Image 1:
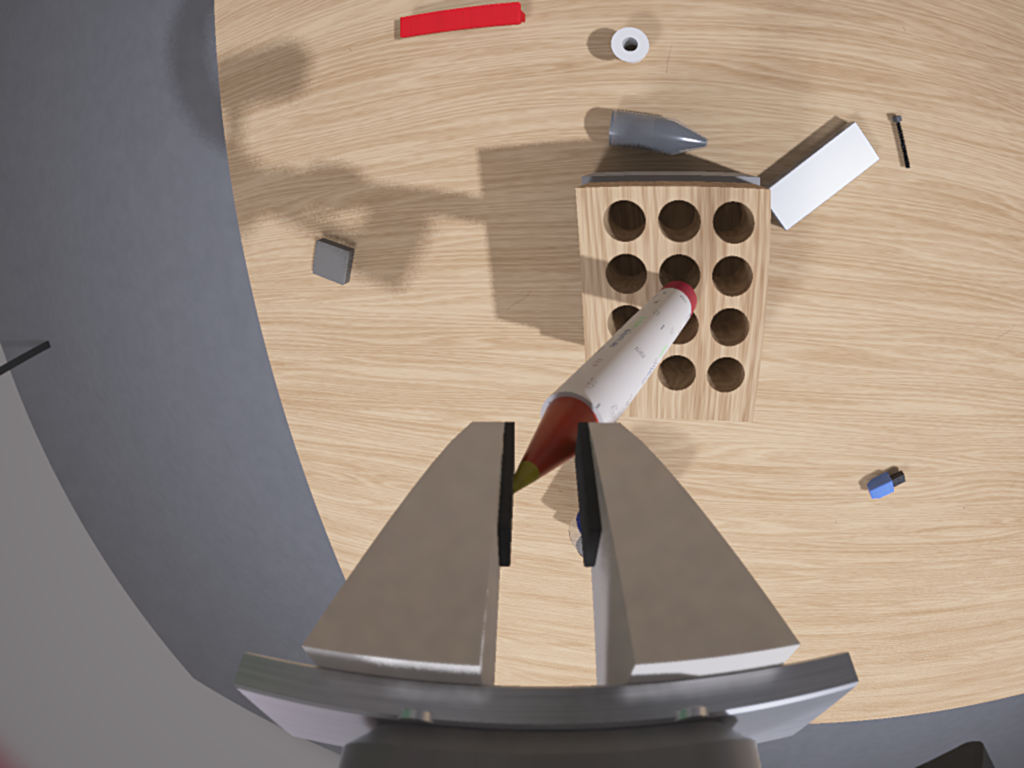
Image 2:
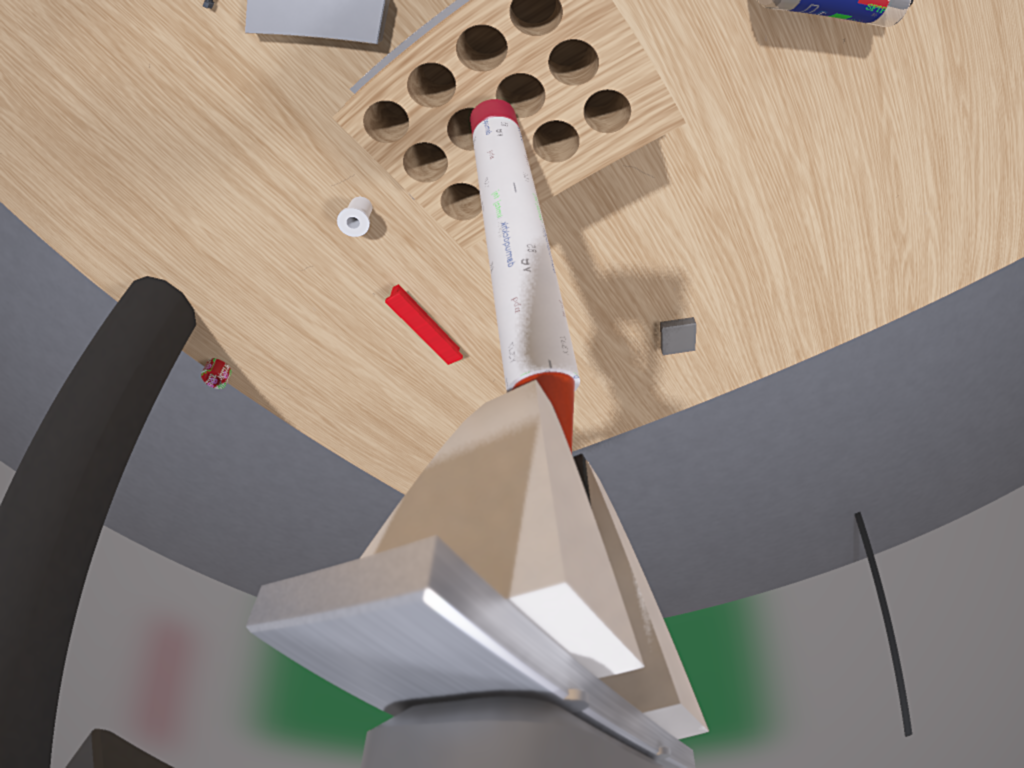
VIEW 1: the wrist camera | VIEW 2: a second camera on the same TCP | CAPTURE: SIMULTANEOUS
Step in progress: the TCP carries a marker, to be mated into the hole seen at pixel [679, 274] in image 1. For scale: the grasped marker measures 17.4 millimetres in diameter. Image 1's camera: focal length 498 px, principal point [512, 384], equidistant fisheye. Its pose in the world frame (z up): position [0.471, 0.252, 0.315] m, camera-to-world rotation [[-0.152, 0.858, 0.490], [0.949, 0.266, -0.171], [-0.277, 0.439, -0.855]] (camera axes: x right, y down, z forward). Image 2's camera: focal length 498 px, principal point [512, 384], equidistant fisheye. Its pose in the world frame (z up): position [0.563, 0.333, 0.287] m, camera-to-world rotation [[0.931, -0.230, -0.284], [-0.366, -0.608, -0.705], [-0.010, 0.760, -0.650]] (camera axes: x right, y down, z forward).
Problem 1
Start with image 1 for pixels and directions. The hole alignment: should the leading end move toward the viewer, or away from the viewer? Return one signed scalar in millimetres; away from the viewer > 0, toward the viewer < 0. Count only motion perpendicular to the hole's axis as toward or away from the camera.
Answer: -10.6

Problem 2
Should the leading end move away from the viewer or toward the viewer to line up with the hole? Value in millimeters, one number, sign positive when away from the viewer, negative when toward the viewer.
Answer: -10.6

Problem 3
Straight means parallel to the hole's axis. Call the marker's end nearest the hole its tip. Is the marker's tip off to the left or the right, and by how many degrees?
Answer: The right, 14°
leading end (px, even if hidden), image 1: [678, 299]
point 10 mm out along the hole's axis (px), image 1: [680, 280]
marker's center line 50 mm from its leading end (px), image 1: [648, 334]
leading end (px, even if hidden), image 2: [492, 116]
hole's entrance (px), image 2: [470, 129]
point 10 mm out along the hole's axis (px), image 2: [468, 138]
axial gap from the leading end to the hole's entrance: 2.0 mm
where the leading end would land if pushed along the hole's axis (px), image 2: [493, 115]
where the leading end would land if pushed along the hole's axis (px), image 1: [678, 297]

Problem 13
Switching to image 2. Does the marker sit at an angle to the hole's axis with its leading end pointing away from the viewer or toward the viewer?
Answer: toward

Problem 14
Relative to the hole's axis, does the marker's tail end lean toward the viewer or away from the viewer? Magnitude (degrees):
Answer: away, 10°

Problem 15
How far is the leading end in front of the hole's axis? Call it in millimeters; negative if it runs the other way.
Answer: 7.7

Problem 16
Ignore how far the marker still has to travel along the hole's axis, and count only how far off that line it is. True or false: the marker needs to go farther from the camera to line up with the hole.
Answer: True
